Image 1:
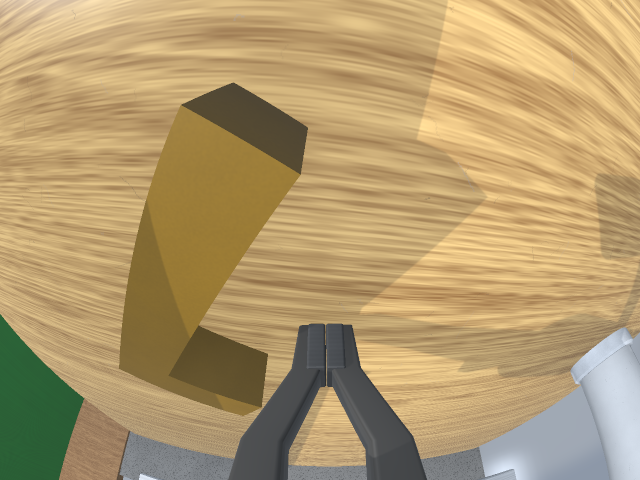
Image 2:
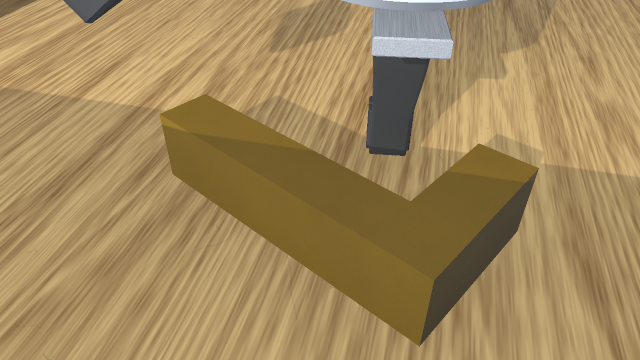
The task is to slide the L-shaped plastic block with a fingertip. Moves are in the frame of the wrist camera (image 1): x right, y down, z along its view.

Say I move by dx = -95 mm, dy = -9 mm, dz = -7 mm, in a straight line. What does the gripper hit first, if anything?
The L-shaped plastic block
